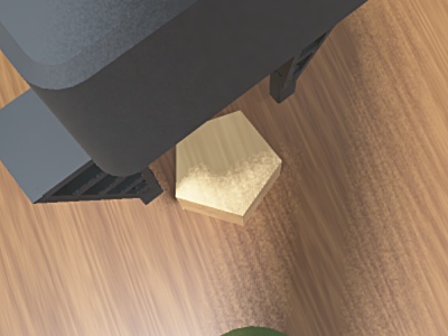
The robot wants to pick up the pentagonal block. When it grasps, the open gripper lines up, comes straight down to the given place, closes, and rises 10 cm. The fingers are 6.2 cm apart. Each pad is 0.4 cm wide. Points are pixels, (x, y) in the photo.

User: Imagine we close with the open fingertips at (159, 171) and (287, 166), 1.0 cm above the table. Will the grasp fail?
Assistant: No
